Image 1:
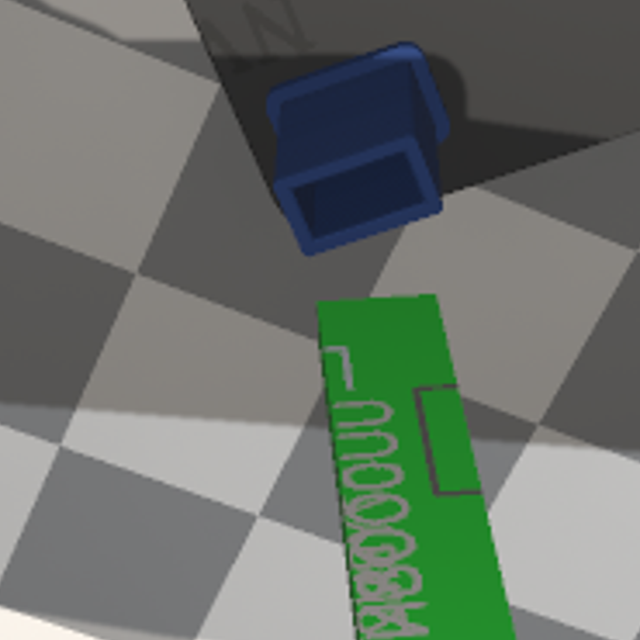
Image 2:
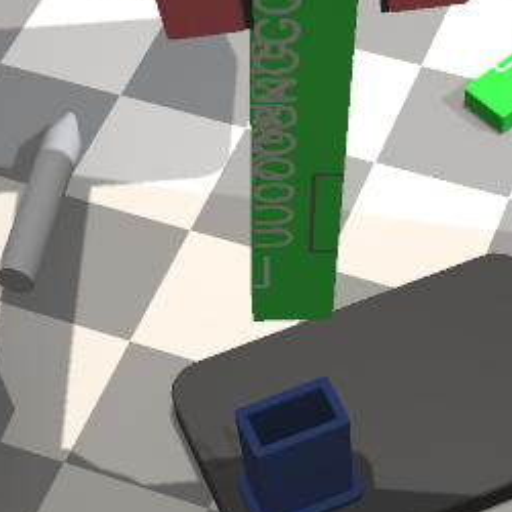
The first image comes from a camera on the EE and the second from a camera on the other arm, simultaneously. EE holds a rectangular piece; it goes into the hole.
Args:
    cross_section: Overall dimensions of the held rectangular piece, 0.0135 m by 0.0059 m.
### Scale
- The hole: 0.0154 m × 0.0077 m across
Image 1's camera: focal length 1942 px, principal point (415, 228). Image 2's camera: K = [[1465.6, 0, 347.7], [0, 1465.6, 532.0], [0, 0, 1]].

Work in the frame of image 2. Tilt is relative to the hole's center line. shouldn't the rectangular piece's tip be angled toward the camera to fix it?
yes
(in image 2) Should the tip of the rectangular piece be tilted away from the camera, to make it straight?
No
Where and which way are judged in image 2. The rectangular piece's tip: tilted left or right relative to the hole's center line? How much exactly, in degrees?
5° left
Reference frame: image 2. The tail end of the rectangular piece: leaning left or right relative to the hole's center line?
right
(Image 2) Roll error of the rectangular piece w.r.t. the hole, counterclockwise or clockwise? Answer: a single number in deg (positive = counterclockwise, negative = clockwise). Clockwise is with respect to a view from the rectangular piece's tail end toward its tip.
-19
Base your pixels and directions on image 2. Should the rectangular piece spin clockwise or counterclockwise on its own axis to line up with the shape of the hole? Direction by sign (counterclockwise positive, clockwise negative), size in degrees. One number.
19
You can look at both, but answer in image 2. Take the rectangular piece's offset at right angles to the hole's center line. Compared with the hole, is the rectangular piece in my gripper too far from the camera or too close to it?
It's too far from the camera.
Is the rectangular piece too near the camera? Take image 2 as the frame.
No
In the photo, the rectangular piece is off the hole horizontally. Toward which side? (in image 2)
The right side
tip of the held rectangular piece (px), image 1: (376, 318)
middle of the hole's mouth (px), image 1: (358, 197)
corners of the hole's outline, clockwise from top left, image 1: (291, 191), (404, 152), (424, 203), (313, 241)
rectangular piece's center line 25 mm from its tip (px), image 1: (399, 447)
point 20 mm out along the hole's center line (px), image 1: (358, 272)
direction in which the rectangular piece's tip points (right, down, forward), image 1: [-0.11, -0.49, 0.87]
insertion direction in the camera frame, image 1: [-0.03, -0.46, 0.89]
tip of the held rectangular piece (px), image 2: (291, 307)
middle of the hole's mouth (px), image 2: (291, 416)
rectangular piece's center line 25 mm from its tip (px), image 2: (295, 212)
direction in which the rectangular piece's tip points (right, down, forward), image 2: [-0.06, 0.45, 0.89]
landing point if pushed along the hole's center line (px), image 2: (302, 411)
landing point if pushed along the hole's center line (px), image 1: (374, 191)
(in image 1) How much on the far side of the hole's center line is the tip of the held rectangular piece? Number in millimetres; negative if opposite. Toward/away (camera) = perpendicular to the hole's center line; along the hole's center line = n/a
-0.9
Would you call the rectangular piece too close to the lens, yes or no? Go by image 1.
Yes
